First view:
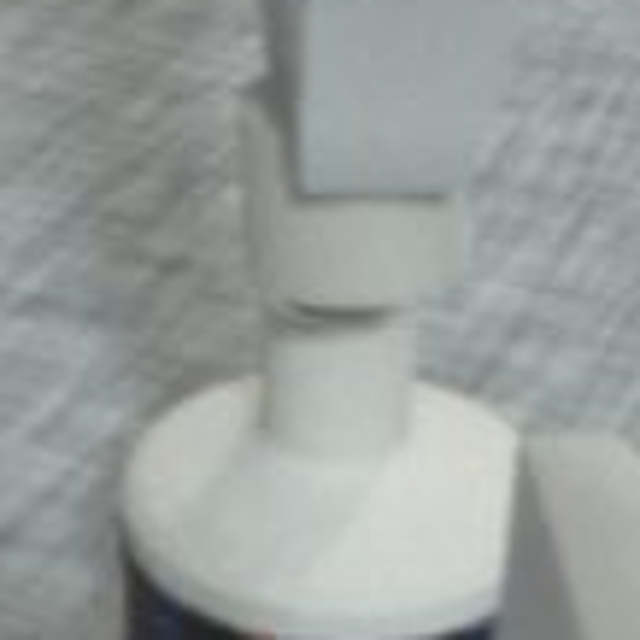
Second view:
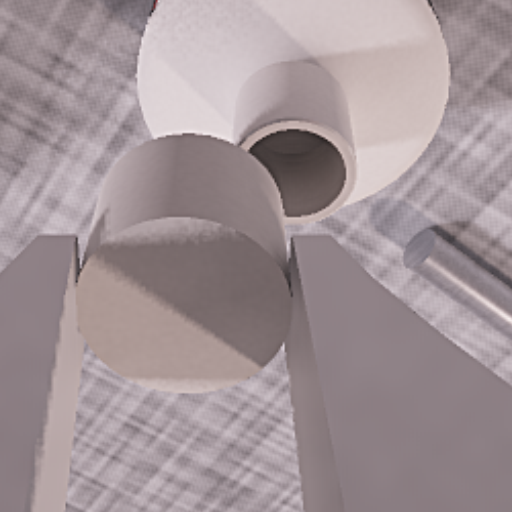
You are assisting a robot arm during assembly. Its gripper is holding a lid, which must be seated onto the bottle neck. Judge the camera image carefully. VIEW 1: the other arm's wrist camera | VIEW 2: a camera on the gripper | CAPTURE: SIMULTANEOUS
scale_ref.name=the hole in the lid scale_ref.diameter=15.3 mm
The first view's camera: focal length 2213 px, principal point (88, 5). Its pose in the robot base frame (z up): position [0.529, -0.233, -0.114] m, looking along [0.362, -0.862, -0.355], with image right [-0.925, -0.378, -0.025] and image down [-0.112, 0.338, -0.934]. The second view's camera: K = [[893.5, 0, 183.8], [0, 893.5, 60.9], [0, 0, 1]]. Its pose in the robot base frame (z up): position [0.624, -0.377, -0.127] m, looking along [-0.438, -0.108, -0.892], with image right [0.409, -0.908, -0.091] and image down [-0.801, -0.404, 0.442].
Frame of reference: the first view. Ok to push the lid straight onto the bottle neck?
Not yet. Tilt the lid's back end 3 deg right and 2 deg closer to the camera, pivoting on its leading end. Move the lid 1.5 mm left and 10.4 mm farther from the camera. Then slide it straight on.
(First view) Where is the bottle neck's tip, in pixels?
(338, 289)
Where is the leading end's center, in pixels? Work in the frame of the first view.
(356, 261)
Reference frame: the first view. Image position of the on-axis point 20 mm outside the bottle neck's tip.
(341, 84)
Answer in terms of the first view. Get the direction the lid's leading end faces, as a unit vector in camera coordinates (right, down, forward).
[0.08, 0.95, 0.31]
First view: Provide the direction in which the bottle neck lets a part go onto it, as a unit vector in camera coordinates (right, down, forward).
[0.03, 0.93, 0.36]
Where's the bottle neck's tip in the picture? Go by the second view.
(293, 174)
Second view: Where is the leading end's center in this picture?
(189, 214)
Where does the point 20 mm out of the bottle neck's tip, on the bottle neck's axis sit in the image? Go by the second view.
(297, 300)
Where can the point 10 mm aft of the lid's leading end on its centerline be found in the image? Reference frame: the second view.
(185, 275)
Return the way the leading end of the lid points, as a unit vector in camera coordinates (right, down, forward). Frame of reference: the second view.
[0.05, -0.40, 0.92]
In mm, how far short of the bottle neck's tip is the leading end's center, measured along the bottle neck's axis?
8.3 mm
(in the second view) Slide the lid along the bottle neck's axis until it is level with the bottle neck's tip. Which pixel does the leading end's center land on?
(196, 168)
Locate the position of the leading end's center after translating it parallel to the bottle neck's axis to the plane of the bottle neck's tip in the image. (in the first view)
(354, 348)
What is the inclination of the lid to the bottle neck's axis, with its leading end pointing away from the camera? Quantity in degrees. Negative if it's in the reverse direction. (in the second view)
3
